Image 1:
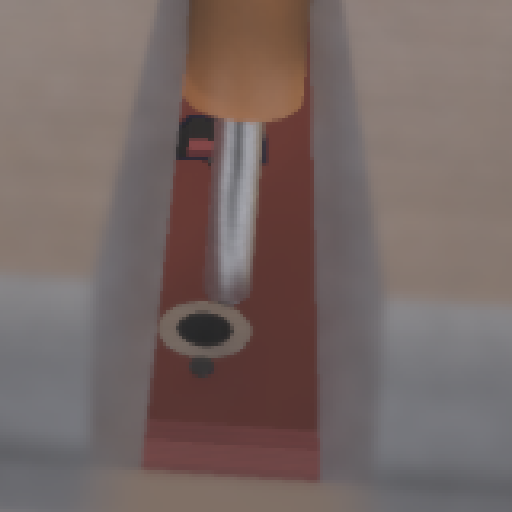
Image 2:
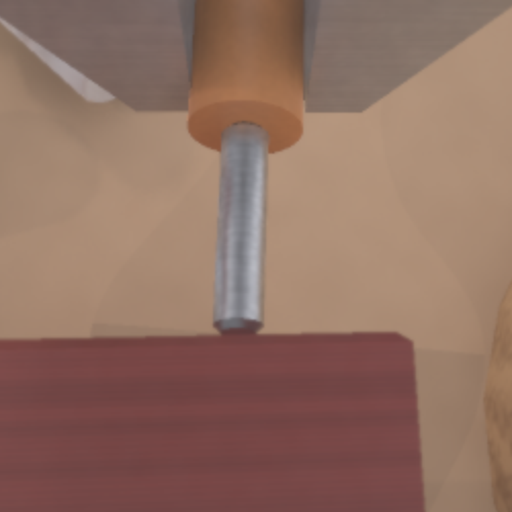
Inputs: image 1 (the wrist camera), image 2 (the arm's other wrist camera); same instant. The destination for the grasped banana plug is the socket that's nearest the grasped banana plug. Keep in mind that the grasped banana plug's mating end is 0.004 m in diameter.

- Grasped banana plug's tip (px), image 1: (225, 295)
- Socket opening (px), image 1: (204, 329)
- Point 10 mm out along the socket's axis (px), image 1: (209, 221)
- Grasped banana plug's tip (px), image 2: (238, 333)
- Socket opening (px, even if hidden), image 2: (216, 376)
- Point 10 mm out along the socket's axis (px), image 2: (217, 253)
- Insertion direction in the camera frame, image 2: [0.05, 0.92, -0.39]
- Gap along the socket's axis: 3.4 mm
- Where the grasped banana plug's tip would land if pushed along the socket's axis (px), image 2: (238, 375)
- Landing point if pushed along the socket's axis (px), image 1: (224, 331)
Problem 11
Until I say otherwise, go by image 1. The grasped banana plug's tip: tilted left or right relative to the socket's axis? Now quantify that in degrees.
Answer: Left, 2 degrees
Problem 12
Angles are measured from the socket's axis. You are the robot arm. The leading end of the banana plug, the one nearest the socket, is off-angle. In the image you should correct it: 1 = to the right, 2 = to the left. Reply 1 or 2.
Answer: 1
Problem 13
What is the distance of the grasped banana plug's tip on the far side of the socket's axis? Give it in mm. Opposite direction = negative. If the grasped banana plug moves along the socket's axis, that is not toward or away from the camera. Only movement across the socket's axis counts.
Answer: -0.1
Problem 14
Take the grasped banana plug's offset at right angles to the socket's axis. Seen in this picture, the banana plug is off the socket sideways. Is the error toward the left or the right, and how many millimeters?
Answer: Toward the right, 1.6 mm
